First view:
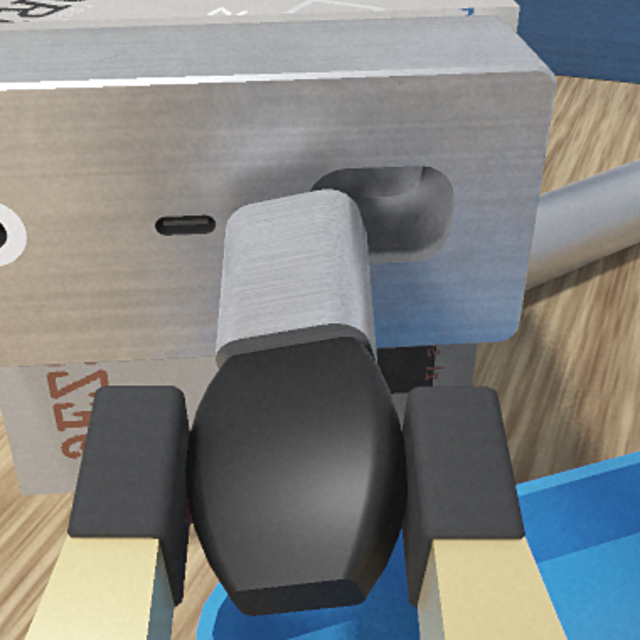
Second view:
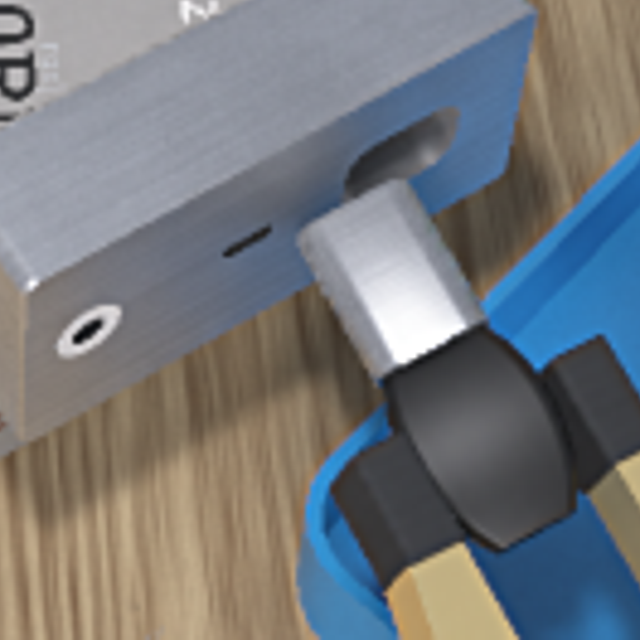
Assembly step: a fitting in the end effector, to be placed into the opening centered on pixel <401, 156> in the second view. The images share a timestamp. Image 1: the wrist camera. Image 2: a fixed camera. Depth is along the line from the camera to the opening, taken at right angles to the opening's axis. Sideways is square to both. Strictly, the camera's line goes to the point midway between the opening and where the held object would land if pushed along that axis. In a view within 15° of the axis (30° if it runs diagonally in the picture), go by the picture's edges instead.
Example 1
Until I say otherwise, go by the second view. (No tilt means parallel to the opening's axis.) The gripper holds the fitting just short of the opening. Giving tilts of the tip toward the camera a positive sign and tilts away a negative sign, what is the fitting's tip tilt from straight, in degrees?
+10.7°
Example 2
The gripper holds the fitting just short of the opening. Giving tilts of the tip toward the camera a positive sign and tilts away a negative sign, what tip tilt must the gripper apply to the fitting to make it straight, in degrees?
-10.7°
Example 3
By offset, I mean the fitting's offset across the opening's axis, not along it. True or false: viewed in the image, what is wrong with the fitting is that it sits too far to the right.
False
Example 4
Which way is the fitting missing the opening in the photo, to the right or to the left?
It's missing it to the left.
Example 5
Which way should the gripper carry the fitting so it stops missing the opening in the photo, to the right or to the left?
It should carry it to the right.
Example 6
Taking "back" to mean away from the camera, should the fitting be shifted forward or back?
back
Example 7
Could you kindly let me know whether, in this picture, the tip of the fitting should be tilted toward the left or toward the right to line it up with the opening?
The tip should be tilted toward the left.
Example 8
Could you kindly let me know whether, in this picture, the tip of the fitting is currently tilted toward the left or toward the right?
The tip is tilted toward the right.
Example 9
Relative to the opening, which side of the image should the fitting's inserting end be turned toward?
Left
